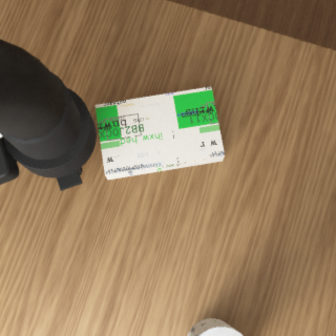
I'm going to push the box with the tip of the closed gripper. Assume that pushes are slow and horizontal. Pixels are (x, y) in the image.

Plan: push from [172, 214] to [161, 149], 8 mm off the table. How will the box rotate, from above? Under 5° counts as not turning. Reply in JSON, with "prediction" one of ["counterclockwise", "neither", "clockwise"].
{"prediction": "neither"}
